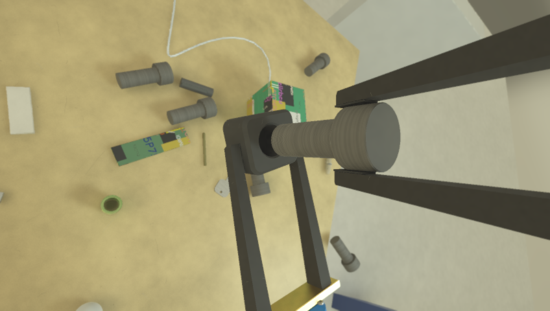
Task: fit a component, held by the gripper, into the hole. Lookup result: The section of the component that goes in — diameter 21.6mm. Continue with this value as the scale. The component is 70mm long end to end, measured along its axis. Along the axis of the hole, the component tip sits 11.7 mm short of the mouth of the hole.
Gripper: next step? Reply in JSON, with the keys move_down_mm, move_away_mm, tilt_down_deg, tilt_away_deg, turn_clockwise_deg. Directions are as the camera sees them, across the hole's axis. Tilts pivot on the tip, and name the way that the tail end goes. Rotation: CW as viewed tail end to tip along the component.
{"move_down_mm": 0.0, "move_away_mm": 0.0, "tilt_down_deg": 0, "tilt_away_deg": 0, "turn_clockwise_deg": 0}
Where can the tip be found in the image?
(283, 140)
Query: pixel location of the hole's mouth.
(272, 140)
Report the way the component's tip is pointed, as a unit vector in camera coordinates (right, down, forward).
[-0.63, -0.03, 0.77]
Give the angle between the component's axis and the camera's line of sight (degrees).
41°
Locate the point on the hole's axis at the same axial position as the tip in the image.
(283, 140)
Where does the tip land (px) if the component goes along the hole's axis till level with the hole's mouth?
(272, 140)
